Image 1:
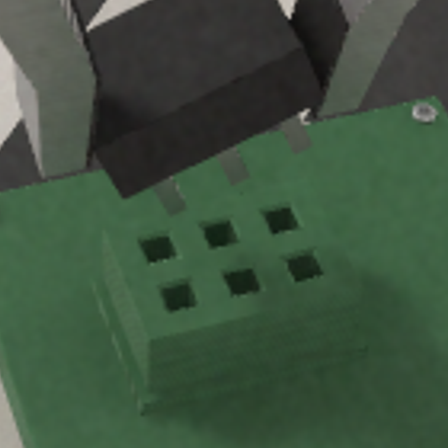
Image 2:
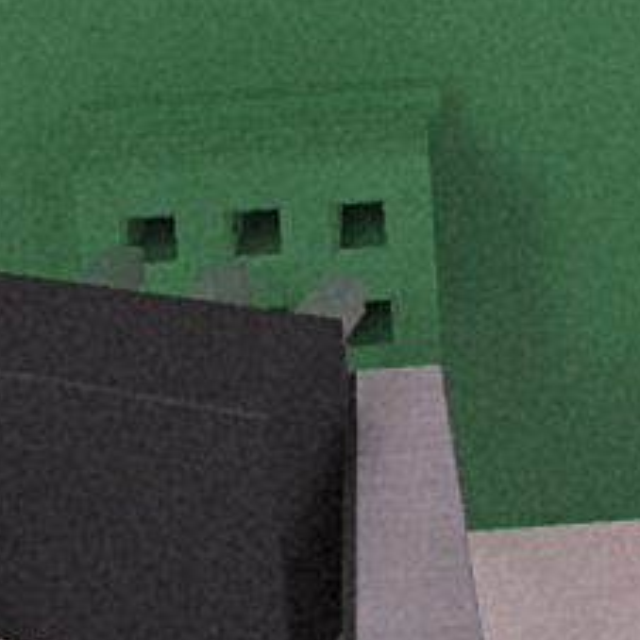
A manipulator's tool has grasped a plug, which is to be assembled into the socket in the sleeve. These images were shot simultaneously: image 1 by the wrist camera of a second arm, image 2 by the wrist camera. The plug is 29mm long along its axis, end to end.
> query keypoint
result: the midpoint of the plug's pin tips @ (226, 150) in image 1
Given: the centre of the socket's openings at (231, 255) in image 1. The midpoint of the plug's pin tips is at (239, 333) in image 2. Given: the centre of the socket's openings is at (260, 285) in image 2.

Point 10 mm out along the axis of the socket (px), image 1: (234, 218)
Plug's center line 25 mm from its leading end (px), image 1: (180, 62)
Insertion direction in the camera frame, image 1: [-0.04, 0.61, 0.79]
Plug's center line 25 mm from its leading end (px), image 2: (101, 494)
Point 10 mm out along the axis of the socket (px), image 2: (252, 332)
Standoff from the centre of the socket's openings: 0.021 m
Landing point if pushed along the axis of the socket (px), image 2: (258, 233)
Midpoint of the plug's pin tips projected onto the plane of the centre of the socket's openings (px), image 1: (221, 230)
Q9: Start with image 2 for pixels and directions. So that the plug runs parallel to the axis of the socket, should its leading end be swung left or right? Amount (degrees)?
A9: Left, 20°
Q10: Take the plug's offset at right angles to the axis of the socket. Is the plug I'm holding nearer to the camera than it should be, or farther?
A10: It's nearer than it should be.
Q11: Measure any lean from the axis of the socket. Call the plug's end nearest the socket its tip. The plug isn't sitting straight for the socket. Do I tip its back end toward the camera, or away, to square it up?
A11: Toward
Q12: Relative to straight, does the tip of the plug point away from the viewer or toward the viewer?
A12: toward
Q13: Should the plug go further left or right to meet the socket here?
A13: right
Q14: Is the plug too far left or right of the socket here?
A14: left
